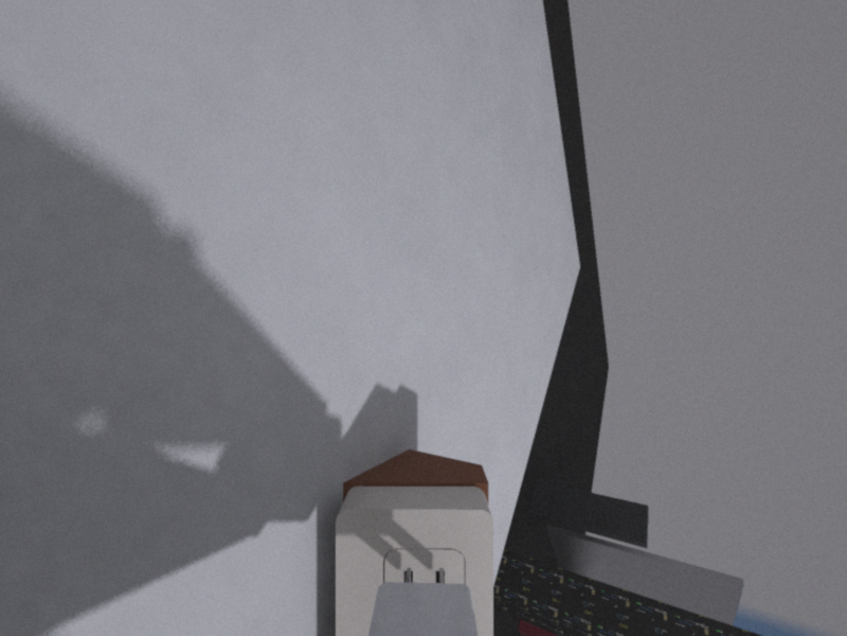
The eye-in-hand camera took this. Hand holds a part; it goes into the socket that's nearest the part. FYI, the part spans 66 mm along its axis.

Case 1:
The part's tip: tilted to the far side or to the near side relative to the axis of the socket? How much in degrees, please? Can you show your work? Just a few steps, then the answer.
Tip at [425, 575]
20 mm back along its center line: [424, 613]
If it were straight, that would be at [425, 614]
The difference has a component of 0.8 px to the near side
At about 2.96 px/mm, that's 0.8 / 2.96 = 0.3 mm
Its tail end leans asin(0.3 / 20) = 1° that way, so its tip points to the far side
Answer: far side, 1°
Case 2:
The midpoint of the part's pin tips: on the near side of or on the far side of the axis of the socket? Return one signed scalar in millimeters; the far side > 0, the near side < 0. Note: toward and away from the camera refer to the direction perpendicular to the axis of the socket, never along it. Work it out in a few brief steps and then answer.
Tip at [425, 575], socket at [424, 581]
Gap along the axis ≈ 3.0 mm
Pushed straight in, it lands at [425, 570]
Its miss has a component of 10.9 px to the near side
Scale that way ≈ 2.52 px/mm
Offset = 10.9 / 2.52 = 4.3 mm
Answer: -4.3
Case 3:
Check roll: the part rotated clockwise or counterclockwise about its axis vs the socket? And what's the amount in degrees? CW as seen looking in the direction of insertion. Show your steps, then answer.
Across its tip, its midline runs from [406, 574] to [443, 575]
Matched to the socket, that would run from [406, 575] to [443, 575]
So it's rolled about 1° clockwise
Answer: clockwise, 1°
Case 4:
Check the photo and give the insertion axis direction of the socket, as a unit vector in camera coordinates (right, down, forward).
[0.01, 0.00, 1.00]
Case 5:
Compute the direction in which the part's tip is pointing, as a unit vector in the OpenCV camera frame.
[0.02, 0.01, 1.00]
